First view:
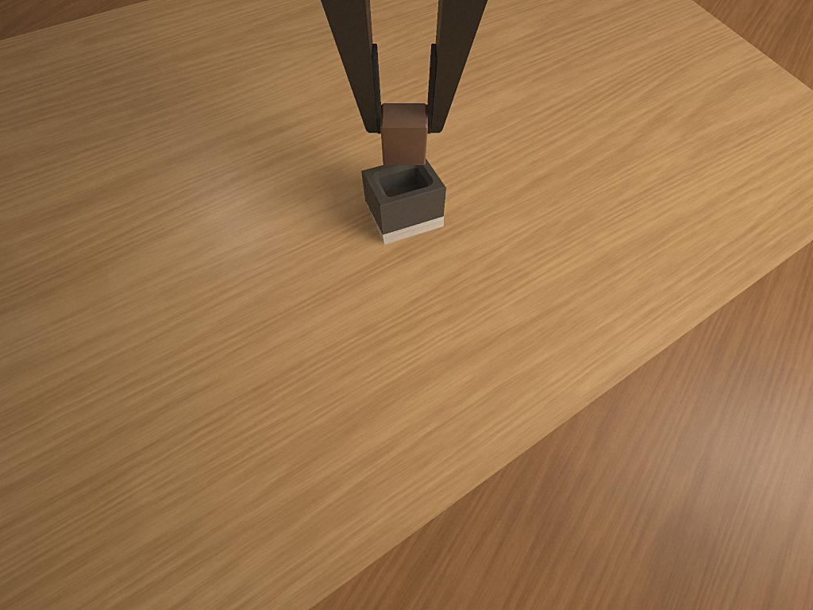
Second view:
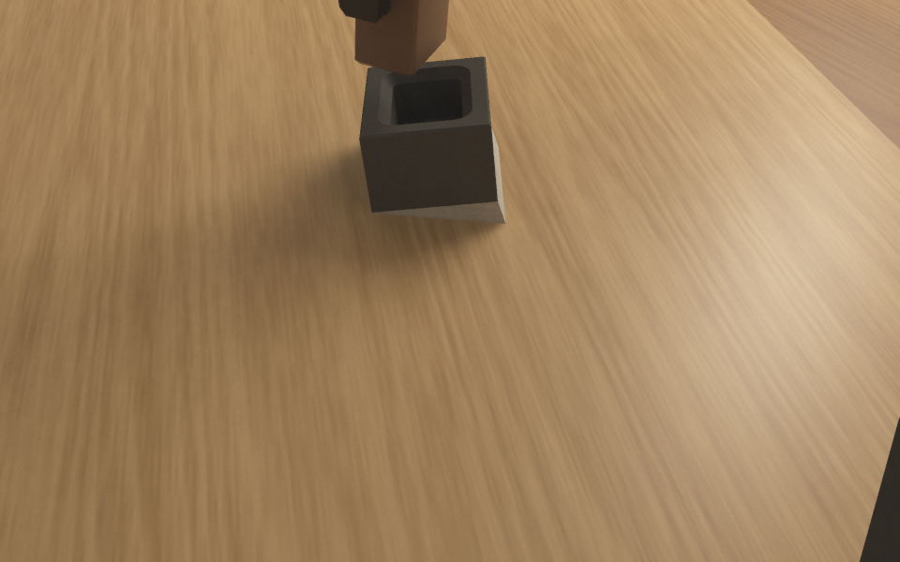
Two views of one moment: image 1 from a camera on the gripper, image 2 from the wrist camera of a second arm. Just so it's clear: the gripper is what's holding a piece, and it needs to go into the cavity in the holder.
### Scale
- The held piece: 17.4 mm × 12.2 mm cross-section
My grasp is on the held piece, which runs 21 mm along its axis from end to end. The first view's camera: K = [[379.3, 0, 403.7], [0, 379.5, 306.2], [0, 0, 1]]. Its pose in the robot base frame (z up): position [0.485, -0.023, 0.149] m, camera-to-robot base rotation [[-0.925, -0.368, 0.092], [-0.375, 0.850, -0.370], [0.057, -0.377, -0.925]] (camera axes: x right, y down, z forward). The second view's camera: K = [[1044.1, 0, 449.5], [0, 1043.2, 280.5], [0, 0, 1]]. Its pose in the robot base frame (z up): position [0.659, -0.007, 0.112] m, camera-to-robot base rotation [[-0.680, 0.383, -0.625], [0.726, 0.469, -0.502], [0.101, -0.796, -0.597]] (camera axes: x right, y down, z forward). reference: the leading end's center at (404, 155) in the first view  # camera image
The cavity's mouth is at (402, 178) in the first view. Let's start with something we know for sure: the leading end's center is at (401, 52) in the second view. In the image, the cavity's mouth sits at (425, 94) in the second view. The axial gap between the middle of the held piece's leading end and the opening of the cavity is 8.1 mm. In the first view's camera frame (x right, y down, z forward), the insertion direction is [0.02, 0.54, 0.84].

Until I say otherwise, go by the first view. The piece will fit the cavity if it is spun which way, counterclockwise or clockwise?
counterclockwise

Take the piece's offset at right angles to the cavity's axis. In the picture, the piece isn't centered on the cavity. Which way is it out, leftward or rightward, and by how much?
Rightward, 0.8 mm

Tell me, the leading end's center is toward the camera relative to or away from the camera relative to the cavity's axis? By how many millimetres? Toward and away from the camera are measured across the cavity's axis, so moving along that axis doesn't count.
Away, 4.4 mm

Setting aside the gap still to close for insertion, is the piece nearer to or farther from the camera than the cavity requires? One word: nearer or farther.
farther

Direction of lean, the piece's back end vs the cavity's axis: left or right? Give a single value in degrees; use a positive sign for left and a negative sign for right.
-1

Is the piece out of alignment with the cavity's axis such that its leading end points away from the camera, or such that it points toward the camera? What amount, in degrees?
Away, 10°

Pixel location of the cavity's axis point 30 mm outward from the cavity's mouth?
(401, 110)

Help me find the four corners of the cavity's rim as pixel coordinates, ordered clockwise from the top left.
(376, 174), (417, 163), (429, 182), (387, 194)

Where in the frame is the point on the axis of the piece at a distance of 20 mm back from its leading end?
(404, 114)

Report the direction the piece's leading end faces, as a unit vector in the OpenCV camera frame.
[0.00, 0.38, 0.92]

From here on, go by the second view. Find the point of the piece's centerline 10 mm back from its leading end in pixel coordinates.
(403, 3)

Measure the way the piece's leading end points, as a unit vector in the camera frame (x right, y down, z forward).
[-0.07, 0.77, 0.64]

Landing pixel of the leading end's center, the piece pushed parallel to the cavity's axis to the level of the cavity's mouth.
(406, 90)

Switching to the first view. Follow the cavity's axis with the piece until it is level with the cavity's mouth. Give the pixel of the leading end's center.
(404, 171)

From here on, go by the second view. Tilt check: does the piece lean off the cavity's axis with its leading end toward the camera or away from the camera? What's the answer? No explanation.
Away

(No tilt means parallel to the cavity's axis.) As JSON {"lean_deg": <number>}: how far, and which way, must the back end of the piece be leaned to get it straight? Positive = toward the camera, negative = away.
{"lean_deg": -4}

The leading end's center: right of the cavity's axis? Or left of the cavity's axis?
Left
